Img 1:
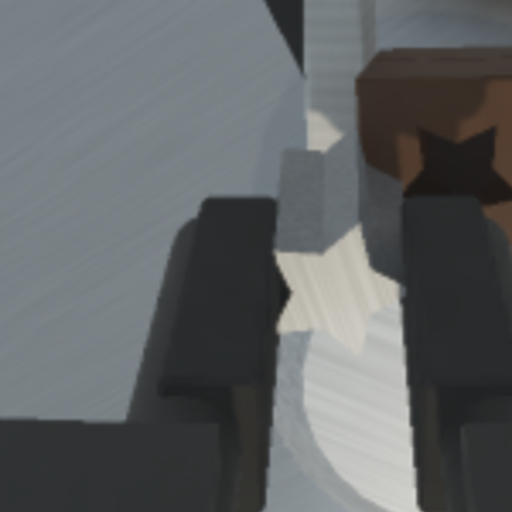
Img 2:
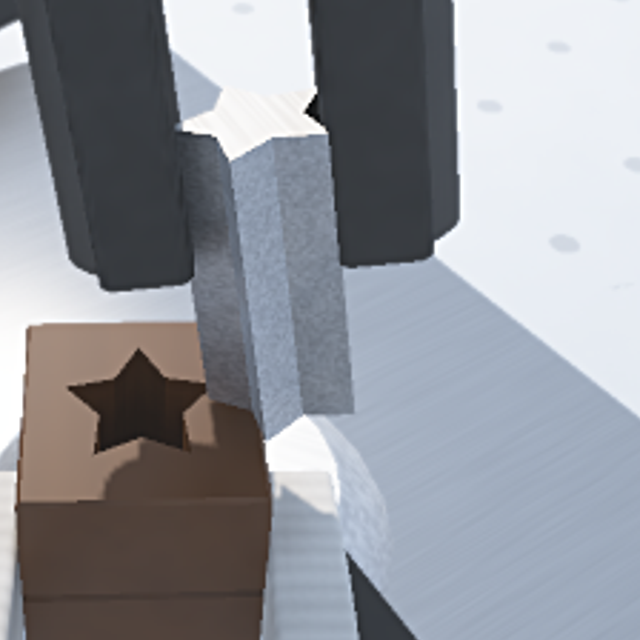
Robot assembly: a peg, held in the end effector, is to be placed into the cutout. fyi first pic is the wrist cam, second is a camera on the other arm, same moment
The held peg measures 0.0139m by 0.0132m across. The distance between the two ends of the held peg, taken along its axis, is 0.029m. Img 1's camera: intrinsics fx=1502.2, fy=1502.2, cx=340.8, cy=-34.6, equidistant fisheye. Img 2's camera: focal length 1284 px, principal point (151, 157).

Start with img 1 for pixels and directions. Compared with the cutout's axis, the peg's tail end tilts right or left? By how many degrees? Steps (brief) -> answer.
Leading end at (336, 183)
20 mm back along its center line: (335, 255)
If it were straight, that would be at (305, 230)
The difference has a component of 29.9 px right
At about 9.98 px/mm, that's 29.9 / 9.98 = 3.0 mm
Its tail end leans asin(3.0 / 20) = 9° that way, so its leading end points left
Final answer: 9 degrees right

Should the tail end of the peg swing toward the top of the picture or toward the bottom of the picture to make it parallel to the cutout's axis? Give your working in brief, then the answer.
Leading end at (336, 183)
20 mm back along its center line: (335, 255)
If it were straight, that would be at (305, 230)
The difference has a component of 24.6 px toward the bottom of the picture
At about 9.66 px/mm, that's 24.6 / 9.66 = 2.5 mm
Its tail end leans asin(2.5 / 20) = 7° that way, so its leading end points toward the top of the picture
Final answer: Up

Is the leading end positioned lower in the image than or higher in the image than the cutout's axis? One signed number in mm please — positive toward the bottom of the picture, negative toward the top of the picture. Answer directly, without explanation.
0.6

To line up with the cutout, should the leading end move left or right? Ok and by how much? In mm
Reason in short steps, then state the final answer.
Leading end at (336, 183), cutout at (458, 179)
Gap along the axis ≈ 1.4 mm
Pushed straight in, it lands at (338, 180)
Its miss has a component of 120.1 px left
Scale that way ≈ 8.88 px/mm
Offset = 120.1 / 8.88 = 13.5 mm
Final answer: 13.5 mm right

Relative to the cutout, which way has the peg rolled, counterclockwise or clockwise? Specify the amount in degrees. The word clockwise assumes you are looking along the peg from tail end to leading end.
15 degrees counterclockwise

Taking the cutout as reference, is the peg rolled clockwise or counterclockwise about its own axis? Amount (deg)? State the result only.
15 degrees counterclockwise
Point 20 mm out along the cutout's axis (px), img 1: (443, 226)
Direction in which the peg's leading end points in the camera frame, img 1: [0.00, -0.22, 0.98]
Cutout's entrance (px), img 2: (140, 403)
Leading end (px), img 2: (285, 390)
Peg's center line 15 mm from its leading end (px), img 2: (270, 256)
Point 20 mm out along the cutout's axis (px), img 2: (141, 238)
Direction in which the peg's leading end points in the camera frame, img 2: [0.14, 0.87, 0.47]
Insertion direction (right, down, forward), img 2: [-0.01, 0.81, 0.58]
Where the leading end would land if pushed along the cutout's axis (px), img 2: (284, 401)

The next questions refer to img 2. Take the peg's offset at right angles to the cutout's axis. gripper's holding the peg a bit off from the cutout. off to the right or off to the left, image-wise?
to the right

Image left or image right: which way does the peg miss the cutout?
Image right
